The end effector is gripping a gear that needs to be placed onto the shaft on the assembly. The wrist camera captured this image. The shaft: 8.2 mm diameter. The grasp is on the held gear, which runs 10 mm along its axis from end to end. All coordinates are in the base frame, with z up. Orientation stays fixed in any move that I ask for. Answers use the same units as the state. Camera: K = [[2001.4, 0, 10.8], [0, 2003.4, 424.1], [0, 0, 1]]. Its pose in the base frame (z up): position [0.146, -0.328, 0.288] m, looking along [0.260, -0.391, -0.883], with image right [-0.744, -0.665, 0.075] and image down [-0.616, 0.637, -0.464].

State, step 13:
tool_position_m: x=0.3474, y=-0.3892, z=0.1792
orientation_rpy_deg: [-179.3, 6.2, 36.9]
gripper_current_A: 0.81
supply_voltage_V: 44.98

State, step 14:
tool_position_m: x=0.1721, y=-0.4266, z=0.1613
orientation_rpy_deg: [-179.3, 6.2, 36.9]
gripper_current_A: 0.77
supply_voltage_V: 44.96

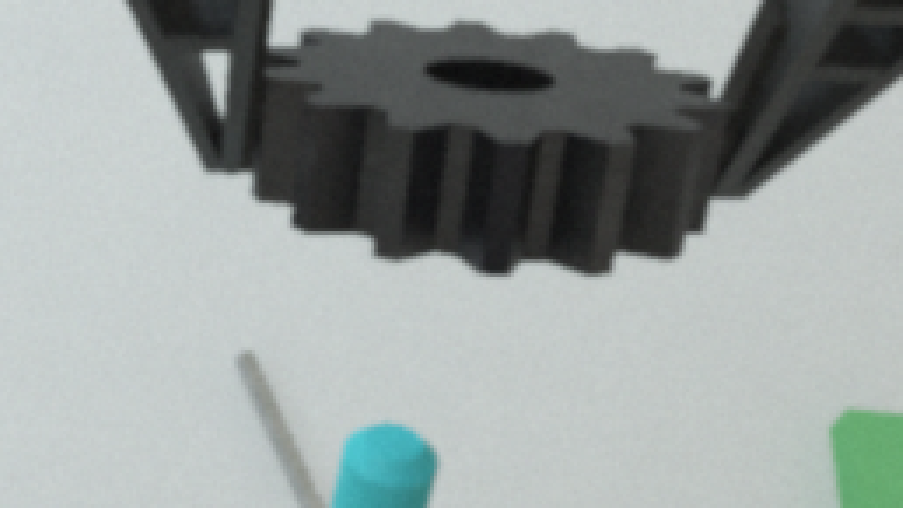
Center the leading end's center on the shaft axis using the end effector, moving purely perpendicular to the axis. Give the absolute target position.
x=0.1729, y=-0.4242, z=0.1618

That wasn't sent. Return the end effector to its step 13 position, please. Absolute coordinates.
x=0.3474, y=-0.3892, z=0.1792
